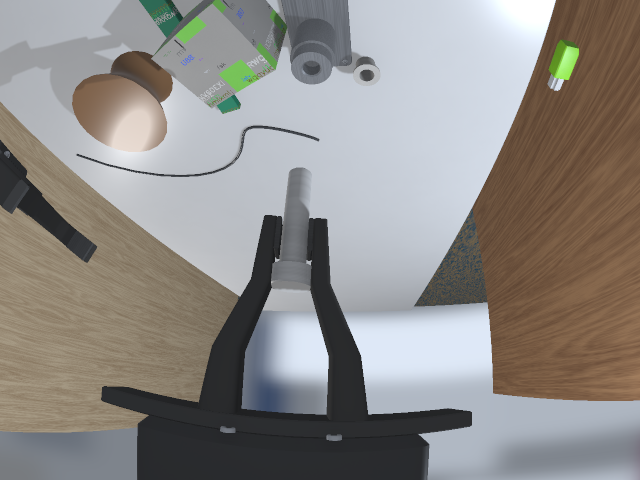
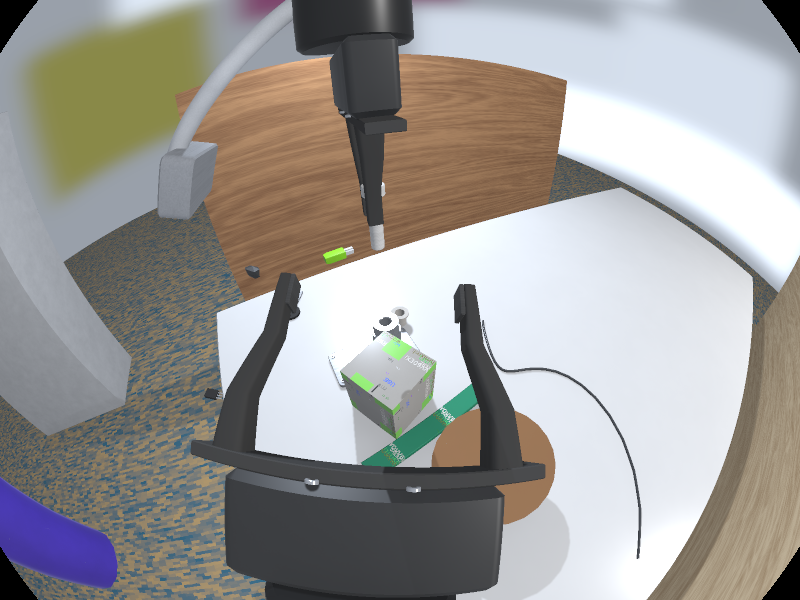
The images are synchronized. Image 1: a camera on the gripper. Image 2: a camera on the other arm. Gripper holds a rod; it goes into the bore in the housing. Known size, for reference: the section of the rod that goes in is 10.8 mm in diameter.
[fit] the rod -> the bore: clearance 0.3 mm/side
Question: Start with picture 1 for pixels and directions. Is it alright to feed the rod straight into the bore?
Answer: Yes. It's lined up and straight, so guide it straight in.
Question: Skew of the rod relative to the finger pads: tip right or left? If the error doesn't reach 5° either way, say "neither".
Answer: neither
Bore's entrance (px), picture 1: (311, 68)
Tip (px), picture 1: (300, 173)
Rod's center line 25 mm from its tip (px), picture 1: (296, 220)
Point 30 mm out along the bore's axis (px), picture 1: (308, 96)
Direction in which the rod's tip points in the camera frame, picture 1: [0.04, -0.91, 0.41]
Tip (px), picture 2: (378, 247)
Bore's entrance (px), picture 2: (385, 321)
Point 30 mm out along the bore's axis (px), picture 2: (383, 298)
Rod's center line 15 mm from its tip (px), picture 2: (376, 231)
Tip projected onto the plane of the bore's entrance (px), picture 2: (385, 321)
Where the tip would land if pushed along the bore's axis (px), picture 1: (311, 68)
